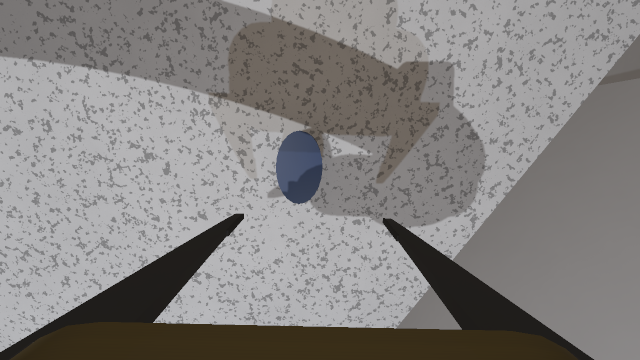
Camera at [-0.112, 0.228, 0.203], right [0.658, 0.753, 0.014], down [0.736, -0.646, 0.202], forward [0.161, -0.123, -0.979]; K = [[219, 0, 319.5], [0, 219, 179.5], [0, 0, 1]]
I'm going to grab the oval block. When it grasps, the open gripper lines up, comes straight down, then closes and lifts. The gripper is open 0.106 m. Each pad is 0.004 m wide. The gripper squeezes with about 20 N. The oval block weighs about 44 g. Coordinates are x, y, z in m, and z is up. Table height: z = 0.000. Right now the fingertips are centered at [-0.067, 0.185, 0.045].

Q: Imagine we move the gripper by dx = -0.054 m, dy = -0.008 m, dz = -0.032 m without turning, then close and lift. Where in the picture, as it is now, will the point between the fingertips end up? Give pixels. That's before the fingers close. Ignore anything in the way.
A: [266, 166]

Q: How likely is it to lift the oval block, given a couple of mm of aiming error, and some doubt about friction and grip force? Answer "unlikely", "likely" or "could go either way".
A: likely

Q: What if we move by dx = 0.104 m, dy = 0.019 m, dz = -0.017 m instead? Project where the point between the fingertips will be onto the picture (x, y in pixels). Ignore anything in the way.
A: [405, 279]

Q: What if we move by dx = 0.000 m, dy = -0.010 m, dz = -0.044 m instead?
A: [306, 207]
